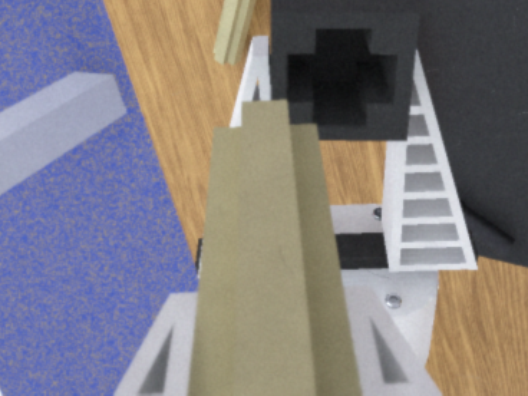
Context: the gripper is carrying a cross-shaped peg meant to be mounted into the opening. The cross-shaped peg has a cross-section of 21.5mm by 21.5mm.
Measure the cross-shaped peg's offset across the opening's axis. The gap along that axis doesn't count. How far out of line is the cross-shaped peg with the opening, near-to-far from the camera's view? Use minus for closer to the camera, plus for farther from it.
+7 mm
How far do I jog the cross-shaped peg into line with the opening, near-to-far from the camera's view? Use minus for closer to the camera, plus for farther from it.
-7 mm
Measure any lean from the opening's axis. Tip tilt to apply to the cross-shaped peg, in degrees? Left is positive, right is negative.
-2.2°
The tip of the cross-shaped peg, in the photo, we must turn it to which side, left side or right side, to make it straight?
right
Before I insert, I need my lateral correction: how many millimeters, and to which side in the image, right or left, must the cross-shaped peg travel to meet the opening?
18 mm, right
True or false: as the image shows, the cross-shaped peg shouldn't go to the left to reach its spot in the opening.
True
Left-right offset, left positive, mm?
18 mm
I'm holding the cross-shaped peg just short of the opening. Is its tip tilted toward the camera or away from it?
Toward the camera.
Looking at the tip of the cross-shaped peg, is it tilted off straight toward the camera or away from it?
Toward
